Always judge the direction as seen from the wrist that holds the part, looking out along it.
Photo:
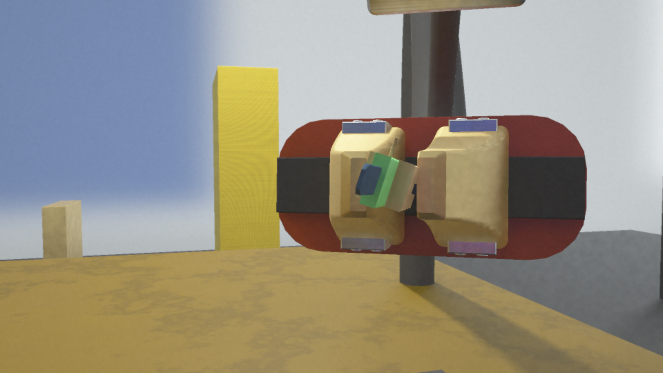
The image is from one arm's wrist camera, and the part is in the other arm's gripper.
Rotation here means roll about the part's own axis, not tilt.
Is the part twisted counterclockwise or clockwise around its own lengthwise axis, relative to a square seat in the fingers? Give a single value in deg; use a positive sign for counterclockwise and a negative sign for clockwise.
18
